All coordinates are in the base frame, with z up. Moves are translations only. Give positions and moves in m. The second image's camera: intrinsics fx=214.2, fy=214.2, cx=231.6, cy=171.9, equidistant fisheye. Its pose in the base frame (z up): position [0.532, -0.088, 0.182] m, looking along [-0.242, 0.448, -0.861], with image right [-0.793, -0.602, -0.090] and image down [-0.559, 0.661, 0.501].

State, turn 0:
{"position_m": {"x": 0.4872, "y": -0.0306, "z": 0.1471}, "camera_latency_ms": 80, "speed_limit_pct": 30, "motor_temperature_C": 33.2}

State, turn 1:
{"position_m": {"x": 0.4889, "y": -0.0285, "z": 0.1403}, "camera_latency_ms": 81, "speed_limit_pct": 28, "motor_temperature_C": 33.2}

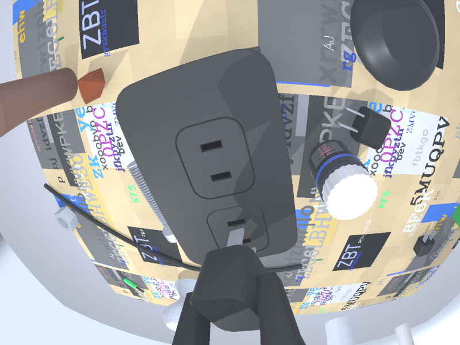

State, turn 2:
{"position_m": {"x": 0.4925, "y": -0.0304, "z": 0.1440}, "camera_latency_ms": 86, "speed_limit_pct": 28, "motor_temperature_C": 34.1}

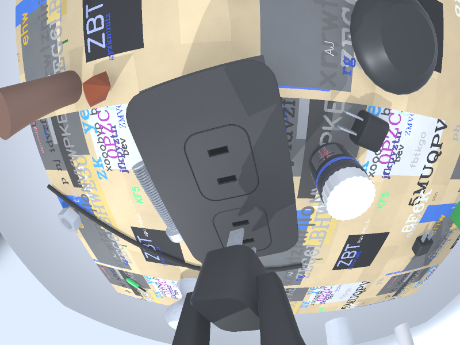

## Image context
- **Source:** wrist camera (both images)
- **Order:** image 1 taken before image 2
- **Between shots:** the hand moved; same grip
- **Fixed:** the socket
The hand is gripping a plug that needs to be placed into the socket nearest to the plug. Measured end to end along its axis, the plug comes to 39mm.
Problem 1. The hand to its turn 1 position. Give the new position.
{"x": 0.4889, "y": -0.0285, "z": 0.1403}
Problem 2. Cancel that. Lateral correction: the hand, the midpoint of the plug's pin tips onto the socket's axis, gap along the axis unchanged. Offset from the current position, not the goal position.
{"x": -0.0012, "y": 0.0009, "z": 0.0000}
